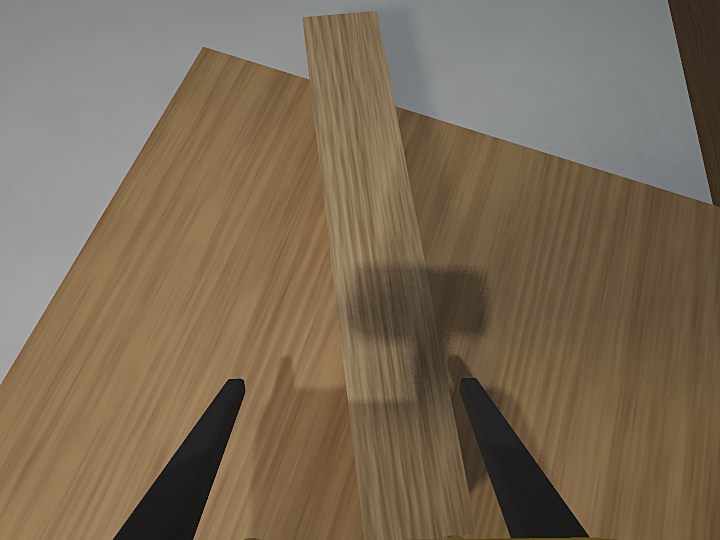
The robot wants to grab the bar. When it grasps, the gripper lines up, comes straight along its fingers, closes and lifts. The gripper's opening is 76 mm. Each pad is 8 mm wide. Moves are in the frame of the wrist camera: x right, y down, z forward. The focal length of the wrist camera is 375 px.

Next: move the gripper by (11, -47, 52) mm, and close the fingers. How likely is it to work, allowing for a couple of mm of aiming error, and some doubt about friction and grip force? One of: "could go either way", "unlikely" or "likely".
likely

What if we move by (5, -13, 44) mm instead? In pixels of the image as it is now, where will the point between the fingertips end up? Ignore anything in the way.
(365, 329)

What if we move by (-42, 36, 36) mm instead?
(262, 439)
